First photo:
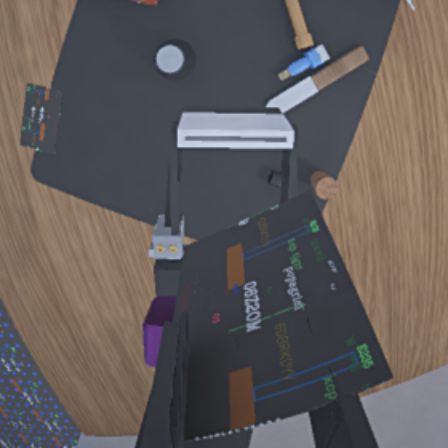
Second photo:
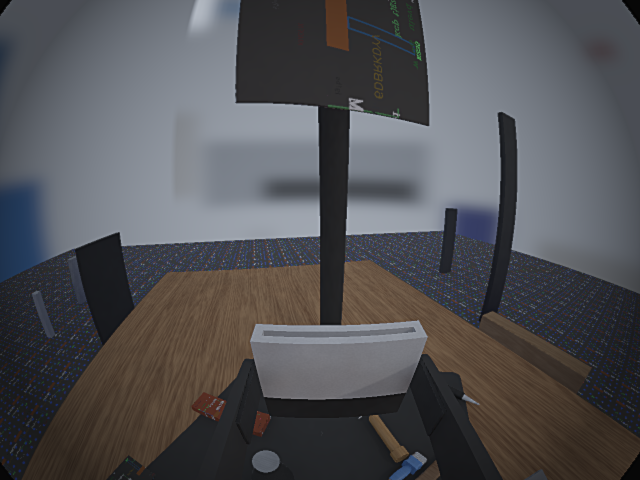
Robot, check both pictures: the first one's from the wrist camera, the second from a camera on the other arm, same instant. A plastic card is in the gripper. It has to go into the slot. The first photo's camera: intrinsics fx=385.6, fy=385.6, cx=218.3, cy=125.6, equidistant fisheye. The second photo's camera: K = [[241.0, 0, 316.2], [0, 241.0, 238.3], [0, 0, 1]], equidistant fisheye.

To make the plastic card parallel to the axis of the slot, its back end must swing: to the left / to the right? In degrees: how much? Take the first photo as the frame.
1° right
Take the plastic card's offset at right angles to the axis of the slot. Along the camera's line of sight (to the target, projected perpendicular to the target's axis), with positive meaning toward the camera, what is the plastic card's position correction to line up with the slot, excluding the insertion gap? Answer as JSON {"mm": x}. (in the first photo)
{"mm": 9.5}
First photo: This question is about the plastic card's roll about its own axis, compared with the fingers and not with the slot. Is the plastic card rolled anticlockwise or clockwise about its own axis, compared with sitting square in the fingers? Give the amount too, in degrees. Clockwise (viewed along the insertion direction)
29° anticlockwise
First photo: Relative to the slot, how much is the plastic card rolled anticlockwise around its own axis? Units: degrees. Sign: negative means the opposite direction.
29
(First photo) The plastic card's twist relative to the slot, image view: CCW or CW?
CCW
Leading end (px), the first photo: [246, 220]
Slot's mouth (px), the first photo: [236, 139]
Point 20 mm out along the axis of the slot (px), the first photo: [238, 151]
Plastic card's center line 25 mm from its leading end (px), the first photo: [250, 258]
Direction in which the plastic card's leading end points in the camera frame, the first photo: [0.01, -0.28, 0.96]
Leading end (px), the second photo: [358, 111]
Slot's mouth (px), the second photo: [340, 334]
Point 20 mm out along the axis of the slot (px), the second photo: [344, 286]
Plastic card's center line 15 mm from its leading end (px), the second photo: [356, 53]
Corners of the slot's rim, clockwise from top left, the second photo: [263, 330], [413, 326], [416, 331], [261, 335]
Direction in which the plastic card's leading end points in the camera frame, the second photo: [0.01, 0.94, 0.33]
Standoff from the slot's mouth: 69.5 mm
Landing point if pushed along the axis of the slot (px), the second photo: [345, 353]
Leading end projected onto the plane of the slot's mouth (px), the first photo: [236, 155]
